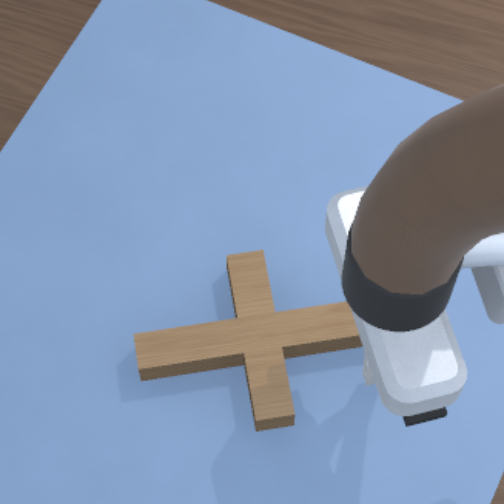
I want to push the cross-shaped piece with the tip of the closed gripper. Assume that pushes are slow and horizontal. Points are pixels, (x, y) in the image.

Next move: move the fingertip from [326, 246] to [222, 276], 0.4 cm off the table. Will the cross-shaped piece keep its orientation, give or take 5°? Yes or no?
No
